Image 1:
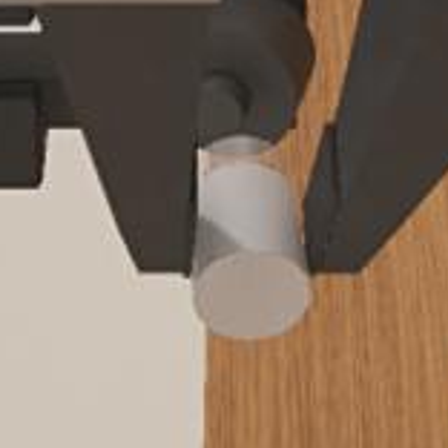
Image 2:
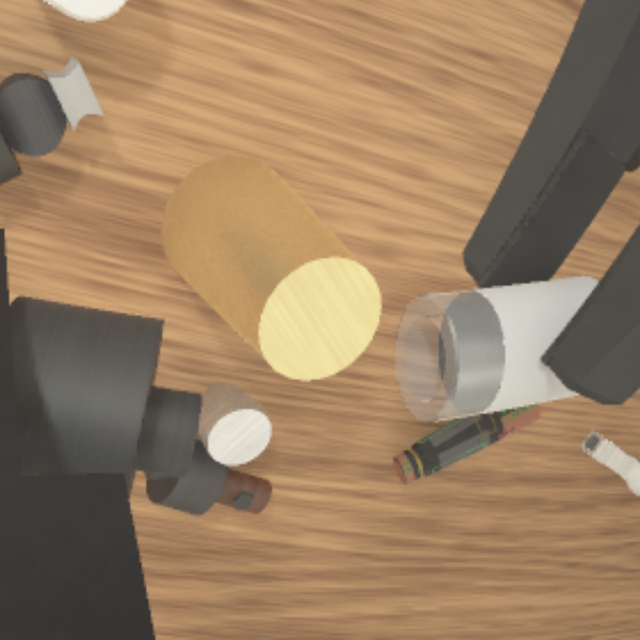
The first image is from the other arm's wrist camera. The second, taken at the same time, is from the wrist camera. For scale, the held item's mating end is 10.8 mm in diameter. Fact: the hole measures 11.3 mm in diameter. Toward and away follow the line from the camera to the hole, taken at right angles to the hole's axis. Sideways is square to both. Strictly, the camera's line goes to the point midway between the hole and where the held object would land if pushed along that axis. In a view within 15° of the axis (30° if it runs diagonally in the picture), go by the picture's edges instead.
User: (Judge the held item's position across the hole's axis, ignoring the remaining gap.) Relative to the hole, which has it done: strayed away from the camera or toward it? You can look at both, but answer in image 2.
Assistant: away
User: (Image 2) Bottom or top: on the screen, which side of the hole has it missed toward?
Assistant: bottom
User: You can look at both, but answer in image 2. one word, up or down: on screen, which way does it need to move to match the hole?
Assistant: up
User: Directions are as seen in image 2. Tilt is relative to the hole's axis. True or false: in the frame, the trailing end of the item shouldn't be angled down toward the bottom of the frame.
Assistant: False
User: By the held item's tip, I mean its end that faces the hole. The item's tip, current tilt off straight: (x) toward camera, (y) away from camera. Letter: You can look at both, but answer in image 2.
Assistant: x
